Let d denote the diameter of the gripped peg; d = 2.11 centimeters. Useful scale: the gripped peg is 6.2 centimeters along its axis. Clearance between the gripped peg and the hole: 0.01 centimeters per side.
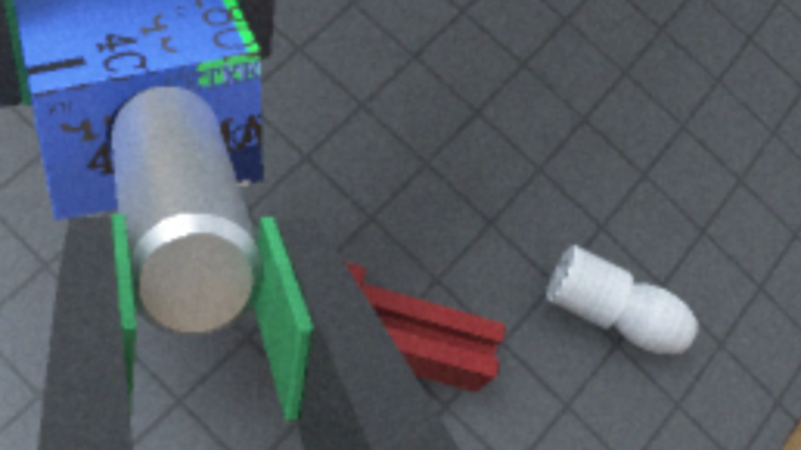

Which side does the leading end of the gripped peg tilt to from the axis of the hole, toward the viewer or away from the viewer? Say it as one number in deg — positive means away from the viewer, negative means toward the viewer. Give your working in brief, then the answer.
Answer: If it were straight, the gripped peg would be seen about 39° from end-on
It's seen about 22° from end-on
Its back end leans 39 - 22 = 17° toward the viewer, so its leading end points away from the viewer
=> 17

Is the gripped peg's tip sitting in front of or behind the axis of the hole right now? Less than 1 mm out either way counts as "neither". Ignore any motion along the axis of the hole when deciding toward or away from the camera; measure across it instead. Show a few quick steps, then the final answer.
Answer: Leading end at (165, 133), hole at (157, 130)
Gap along the axis ≈ 7.0 mm
Pushed straight in, it lands at (157, 112)
Its miss has a component of 16.7 px toward the viewer
Scale that way ≈ 3.88 px/mm
Offset = 16.7 / 3.88 = 4.3 mm
=> In front

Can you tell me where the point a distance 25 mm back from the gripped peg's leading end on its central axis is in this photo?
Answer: (175, 184)
